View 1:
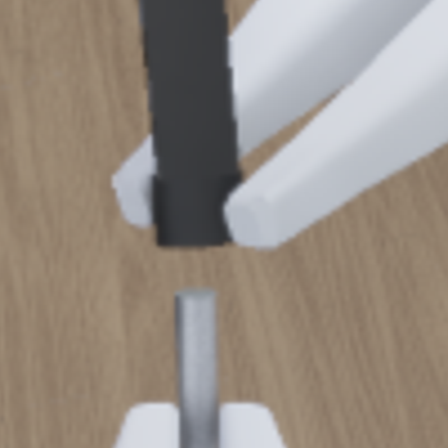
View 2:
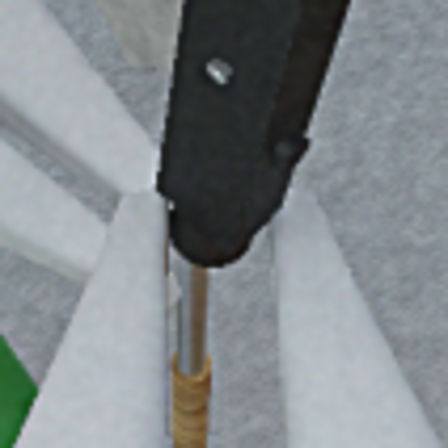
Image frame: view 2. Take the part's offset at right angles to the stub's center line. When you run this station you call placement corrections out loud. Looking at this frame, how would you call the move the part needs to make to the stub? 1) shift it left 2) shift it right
1
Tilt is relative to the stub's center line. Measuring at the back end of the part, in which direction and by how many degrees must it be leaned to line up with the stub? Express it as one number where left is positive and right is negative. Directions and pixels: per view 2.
+5°
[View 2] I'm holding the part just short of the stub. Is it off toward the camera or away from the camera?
It's off toward the camera.
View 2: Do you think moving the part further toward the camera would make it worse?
Yes
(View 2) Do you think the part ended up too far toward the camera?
Yes
